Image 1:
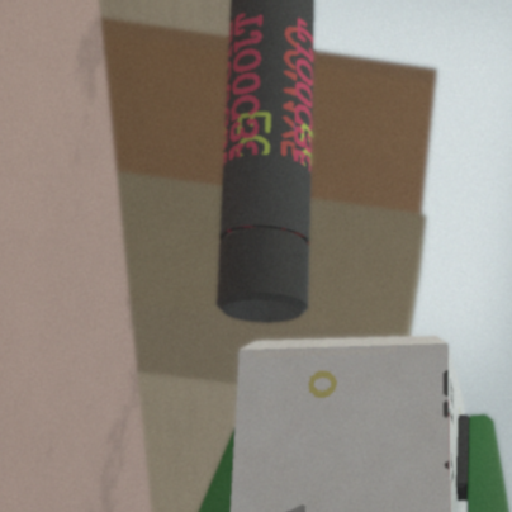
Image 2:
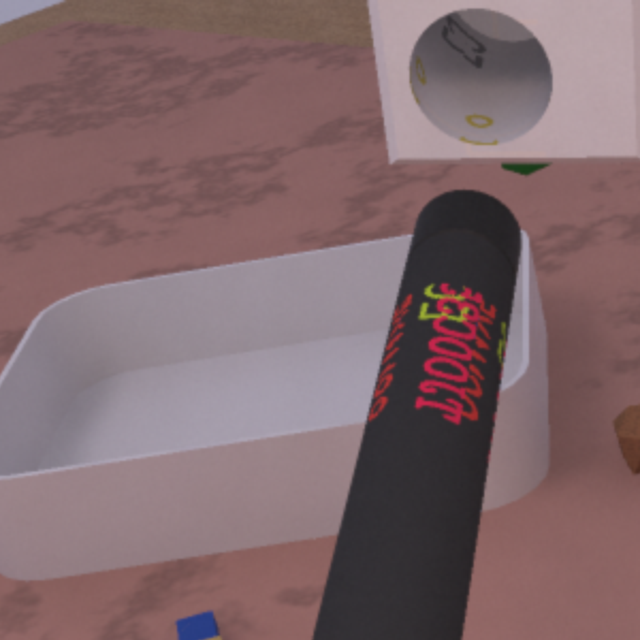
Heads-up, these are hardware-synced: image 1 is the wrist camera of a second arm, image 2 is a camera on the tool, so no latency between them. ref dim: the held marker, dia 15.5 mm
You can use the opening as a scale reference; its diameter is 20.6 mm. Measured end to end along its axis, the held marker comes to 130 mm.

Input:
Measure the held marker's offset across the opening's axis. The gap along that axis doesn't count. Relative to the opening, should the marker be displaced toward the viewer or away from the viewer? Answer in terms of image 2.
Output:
Toward the viewer
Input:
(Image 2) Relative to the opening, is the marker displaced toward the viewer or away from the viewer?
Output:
Away from the viewer
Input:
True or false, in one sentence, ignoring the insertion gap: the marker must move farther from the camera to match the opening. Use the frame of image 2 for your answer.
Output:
False, it must not move farther from the camera.
